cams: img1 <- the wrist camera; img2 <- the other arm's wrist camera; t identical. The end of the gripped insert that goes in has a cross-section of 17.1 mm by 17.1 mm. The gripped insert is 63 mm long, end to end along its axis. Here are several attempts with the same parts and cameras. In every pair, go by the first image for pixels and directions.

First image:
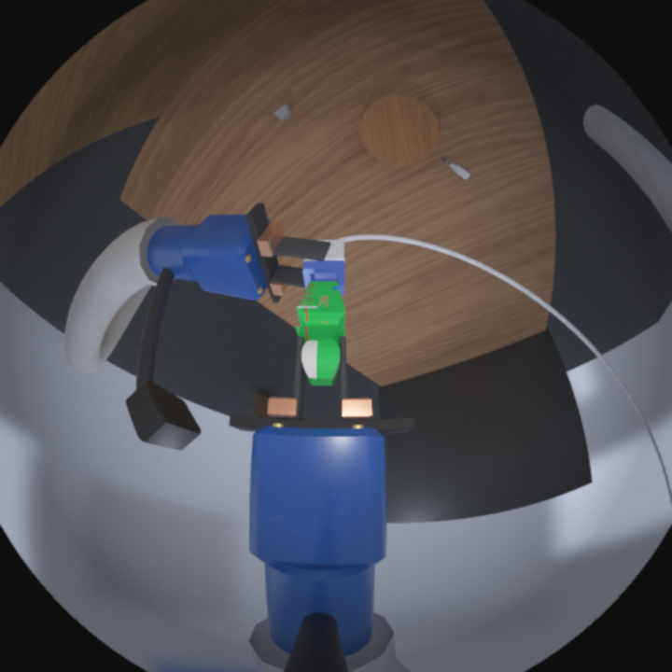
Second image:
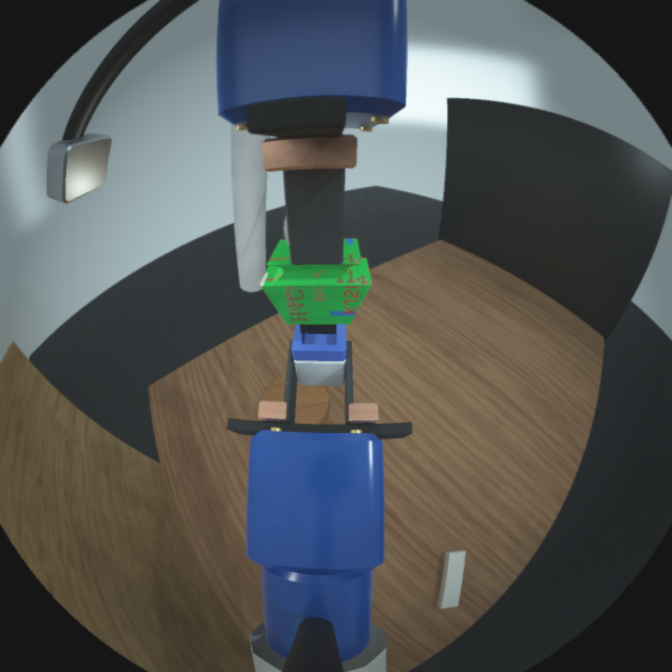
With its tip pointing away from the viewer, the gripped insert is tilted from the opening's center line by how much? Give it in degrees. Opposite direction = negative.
0.0
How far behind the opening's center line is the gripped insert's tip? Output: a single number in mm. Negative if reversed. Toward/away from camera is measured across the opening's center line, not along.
0.0
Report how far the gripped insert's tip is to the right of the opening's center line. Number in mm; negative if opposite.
0.0
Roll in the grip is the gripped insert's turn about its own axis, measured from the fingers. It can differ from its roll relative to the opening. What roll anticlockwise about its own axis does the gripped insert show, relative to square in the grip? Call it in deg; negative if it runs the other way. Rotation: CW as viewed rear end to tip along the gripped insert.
0.0
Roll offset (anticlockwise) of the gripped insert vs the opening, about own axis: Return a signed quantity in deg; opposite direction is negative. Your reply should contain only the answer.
0.0
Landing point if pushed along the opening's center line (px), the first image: [324, 282]
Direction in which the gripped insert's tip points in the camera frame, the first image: [0.00, -0.87, 0.50]

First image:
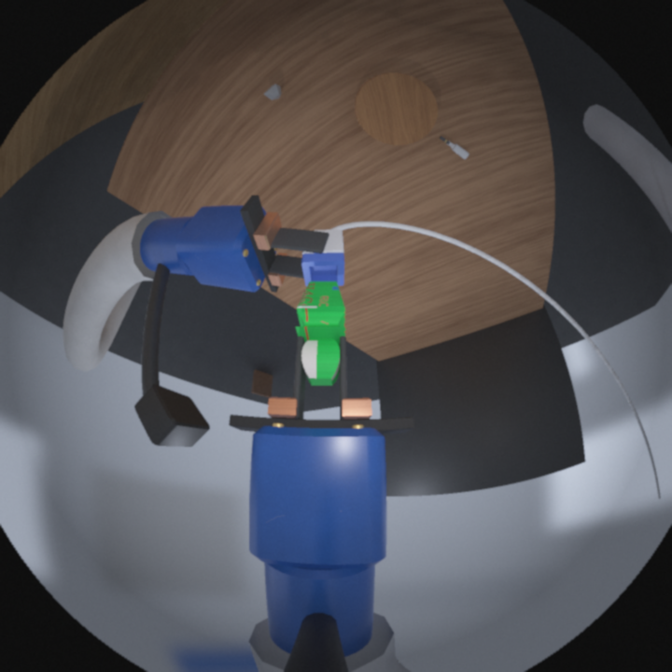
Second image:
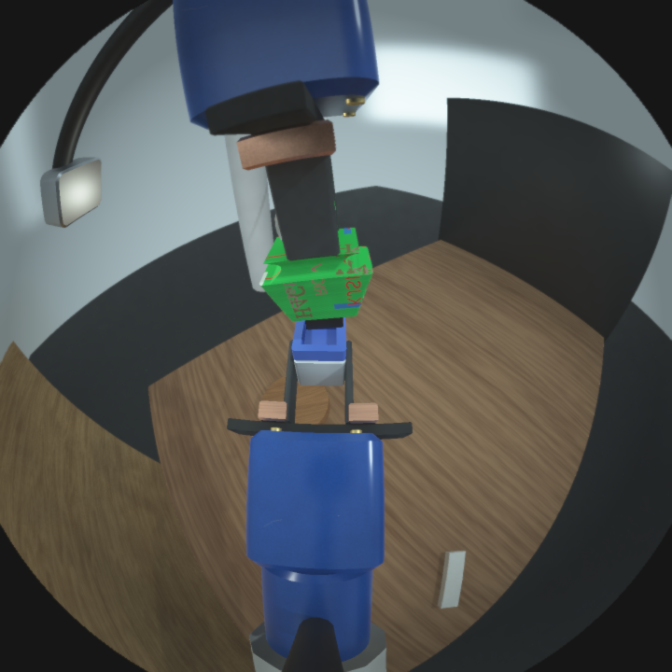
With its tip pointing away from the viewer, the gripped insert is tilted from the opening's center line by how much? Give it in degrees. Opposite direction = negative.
6.5
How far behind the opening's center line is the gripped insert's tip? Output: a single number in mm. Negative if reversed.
3.4
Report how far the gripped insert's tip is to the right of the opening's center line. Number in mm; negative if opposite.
0.2
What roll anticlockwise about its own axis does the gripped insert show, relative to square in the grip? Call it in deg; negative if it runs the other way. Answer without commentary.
0.0
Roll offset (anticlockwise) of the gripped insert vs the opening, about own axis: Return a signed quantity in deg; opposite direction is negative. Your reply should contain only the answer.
0.0
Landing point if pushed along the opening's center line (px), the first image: [324, 277]
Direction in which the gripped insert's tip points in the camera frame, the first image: [0.00, -0.87, 0.50]

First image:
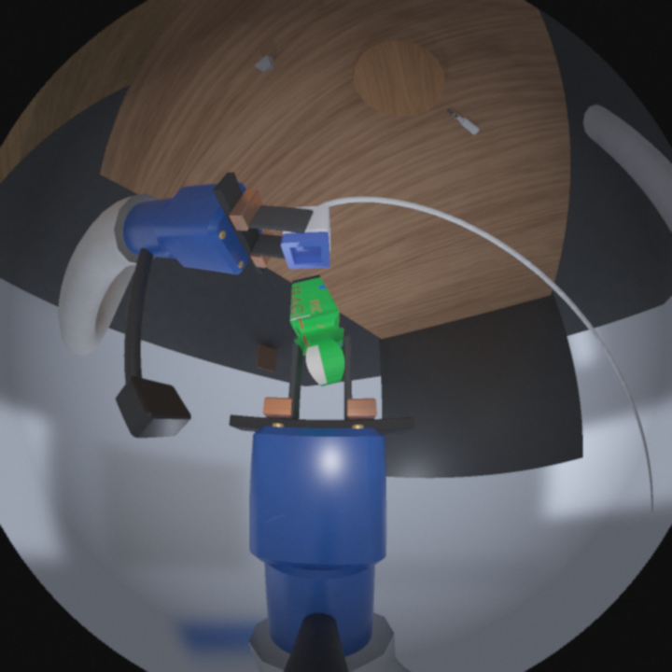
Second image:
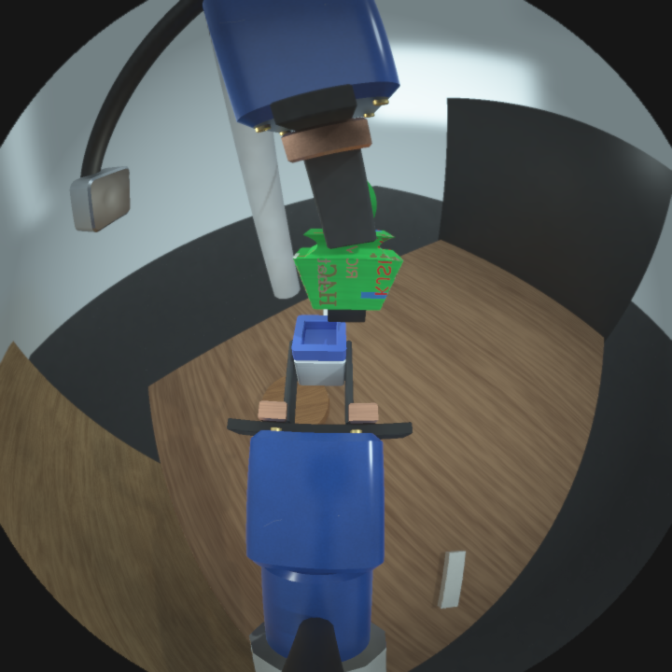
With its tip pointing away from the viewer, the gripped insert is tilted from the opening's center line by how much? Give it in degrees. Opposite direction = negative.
2.0
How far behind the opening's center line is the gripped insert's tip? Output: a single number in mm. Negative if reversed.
13.1
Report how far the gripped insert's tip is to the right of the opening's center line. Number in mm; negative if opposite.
1.4
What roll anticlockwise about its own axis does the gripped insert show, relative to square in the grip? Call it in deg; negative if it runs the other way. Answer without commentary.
0.0
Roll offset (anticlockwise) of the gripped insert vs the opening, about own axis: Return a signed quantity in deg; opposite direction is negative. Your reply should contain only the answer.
-0.8
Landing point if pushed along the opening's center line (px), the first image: [308, 267]
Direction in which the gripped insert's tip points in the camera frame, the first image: [-0.24, -0.93, 0.29]
